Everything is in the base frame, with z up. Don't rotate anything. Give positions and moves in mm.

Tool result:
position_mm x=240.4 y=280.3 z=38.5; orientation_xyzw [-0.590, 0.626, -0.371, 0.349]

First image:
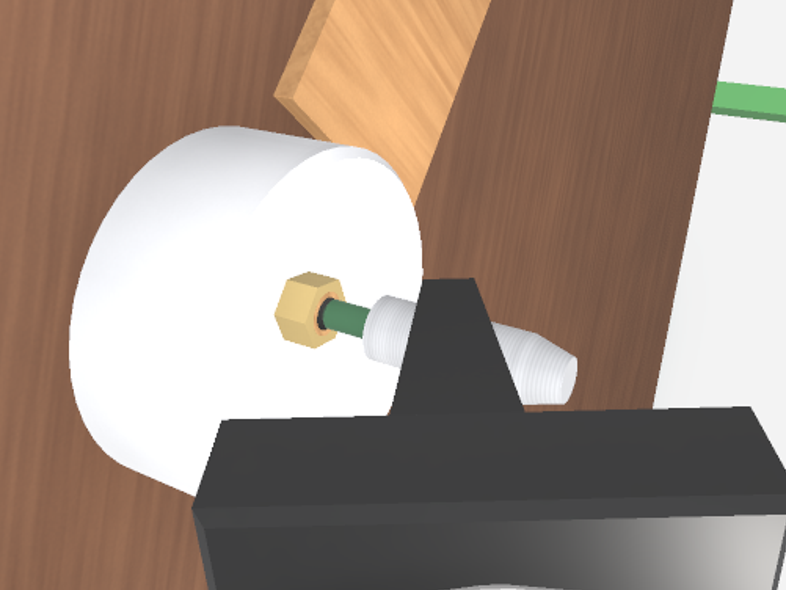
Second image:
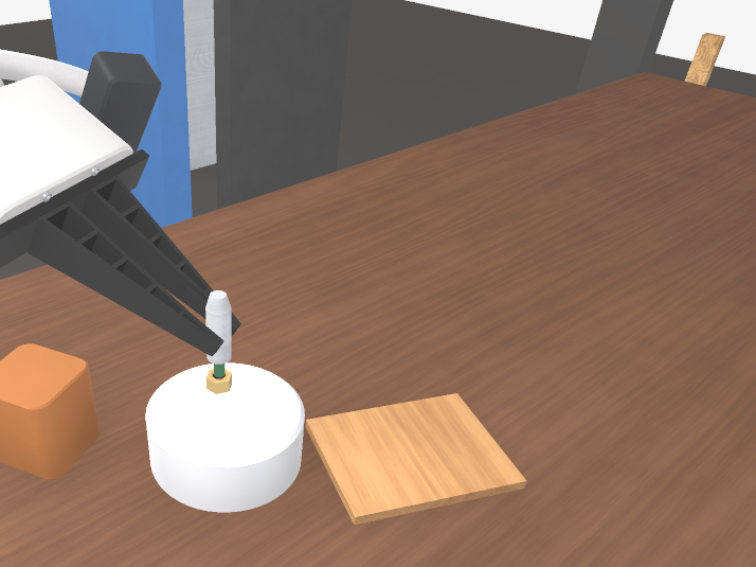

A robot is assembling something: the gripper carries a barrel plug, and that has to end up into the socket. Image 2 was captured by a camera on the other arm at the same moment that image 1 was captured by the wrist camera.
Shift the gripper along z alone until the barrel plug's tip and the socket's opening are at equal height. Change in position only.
x=0.0 y=0.0 z=-0.2
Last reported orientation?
[-0.590, 0.626, -0.371, 0.349]
